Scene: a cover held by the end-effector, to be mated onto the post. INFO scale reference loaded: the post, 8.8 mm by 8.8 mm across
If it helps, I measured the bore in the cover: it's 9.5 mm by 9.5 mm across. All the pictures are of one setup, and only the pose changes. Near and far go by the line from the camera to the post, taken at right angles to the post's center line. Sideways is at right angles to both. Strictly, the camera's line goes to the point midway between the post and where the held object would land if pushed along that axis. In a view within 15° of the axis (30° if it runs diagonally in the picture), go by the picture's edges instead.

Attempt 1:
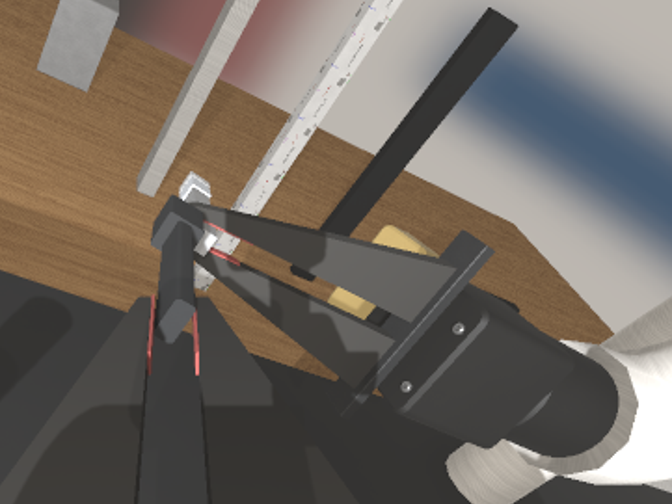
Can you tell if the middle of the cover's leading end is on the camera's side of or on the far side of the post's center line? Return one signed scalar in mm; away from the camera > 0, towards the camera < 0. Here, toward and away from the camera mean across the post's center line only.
-10
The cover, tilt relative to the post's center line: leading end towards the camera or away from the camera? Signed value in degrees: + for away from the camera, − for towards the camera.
-1.4
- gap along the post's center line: 1 mm

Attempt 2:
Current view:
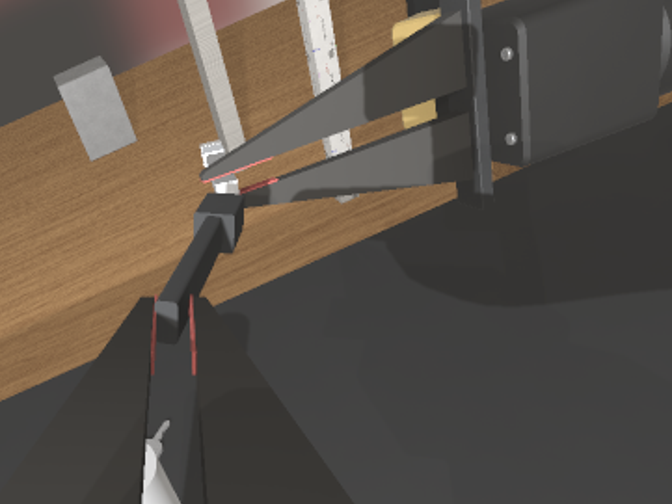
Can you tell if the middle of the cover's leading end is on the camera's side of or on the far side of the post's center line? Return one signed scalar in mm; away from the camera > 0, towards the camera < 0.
-2
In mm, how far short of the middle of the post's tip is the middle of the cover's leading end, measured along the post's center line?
Unclear at this size: probably 22 to 48 mm. A closer look would help.

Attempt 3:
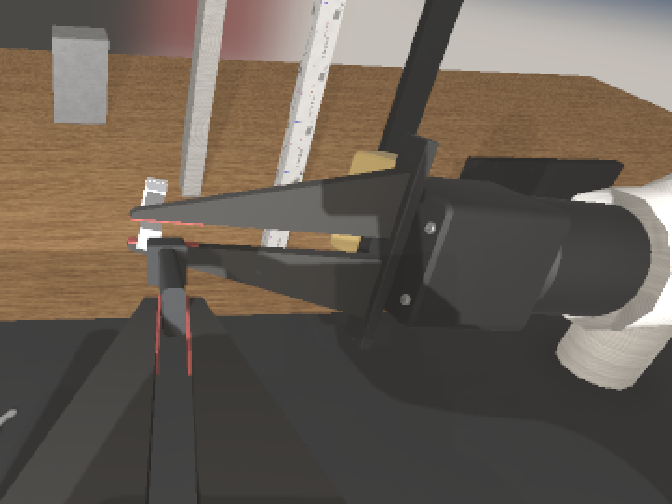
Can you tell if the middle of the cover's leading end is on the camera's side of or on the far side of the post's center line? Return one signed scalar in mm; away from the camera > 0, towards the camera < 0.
-1
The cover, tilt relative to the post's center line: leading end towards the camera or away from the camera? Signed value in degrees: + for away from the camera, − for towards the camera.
10.1
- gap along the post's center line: 20 mm

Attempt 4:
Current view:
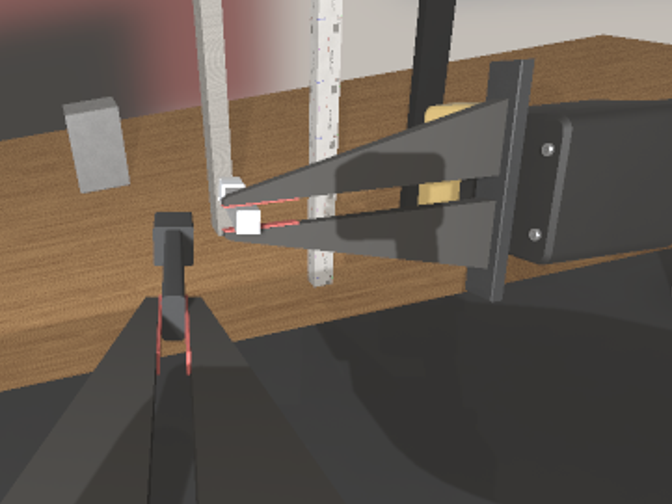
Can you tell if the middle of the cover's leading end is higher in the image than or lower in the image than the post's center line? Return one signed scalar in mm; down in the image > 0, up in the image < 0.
1
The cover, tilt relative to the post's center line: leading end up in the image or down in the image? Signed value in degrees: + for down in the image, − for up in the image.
-2.7
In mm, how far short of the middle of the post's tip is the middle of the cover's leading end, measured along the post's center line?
Unclear from nearly end-on: probably 4 to 28 mm. A side view would settle it.

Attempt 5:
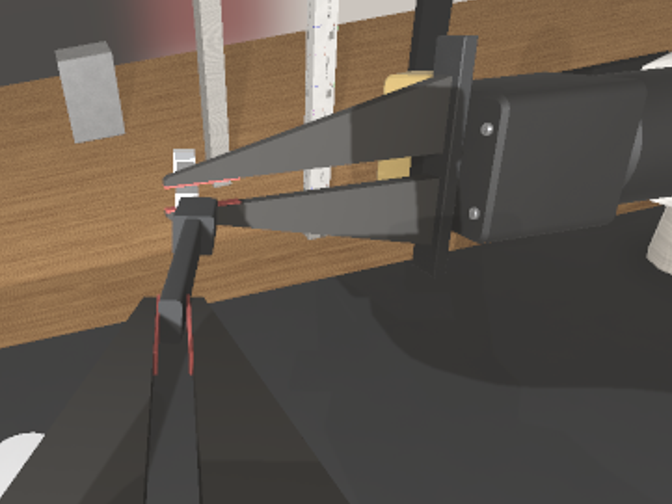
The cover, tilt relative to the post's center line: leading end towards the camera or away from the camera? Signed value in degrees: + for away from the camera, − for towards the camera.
-1.8
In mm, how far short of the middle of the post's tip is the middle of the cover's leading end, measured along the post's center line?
Unclear from nearly end-on: probably 9 to 34 mm. A side view would settle it.

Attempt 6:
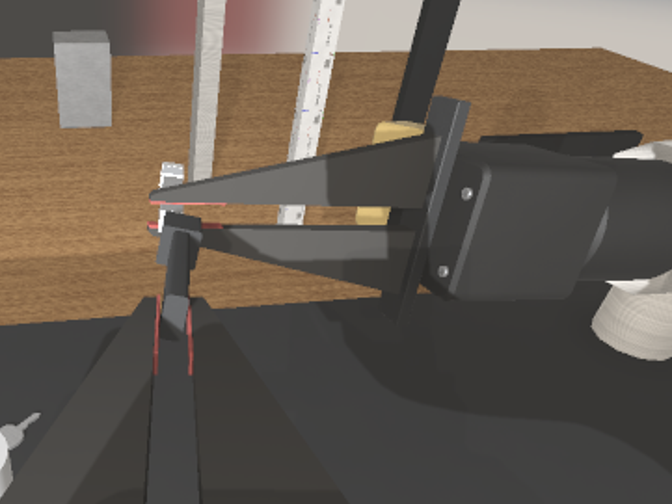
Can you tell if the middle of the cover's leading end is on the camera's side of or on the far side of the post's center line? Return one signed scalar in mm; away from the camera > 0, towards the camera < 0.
0
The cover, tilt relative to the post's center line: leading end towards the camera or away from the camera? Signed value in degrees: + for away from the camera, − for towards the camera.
2.7
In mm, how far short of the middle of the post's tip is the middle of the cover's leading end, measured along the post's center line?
Unclear at this size: probably 6 to 30 mm. A closer look would help.

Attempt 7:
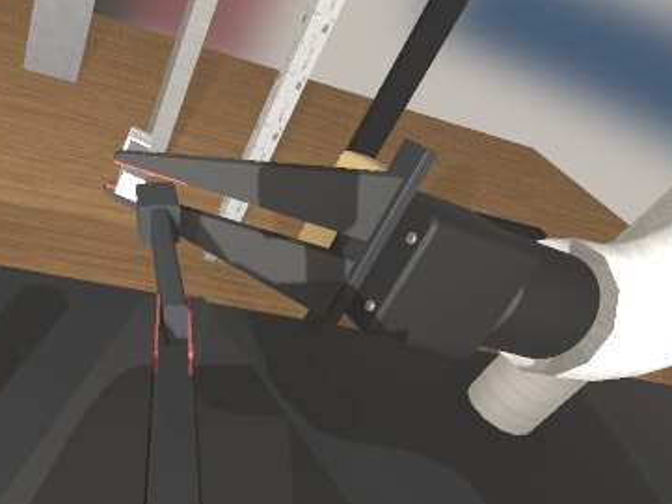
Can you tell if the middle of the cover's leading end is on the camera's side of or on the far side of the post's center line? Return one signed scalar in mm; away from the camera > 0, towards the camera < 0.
1
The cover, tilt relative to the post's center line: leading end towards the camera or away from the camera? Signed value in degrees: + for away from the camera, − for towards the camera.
-5.0
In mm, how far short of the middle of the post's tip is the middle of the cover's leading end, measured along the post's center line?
Unclear at this size: probably 4 to 28 mm. A closer look would help.

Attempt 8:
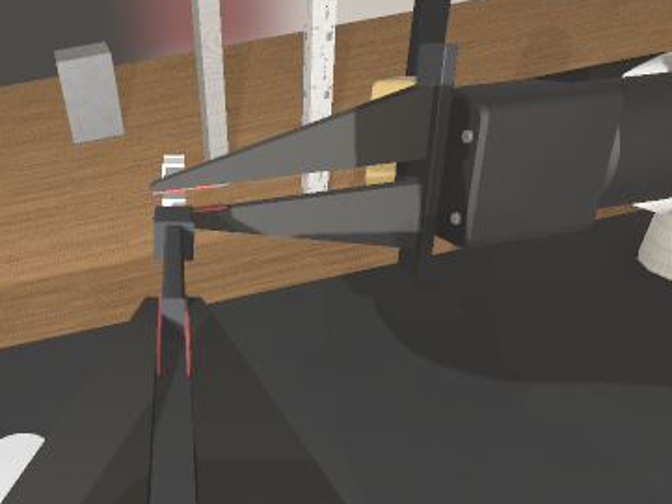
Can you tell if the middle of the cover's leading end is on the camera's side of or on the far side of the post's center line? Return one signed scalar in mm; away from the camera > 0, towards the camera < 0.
0
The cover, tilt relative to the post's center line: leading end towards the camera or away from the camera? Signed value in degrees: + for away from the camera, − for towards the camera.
0.0
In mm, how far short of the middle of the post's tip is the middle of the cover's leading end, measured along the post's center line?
Unclear at this size: probably 12 to 37 mm. A closer look would help.
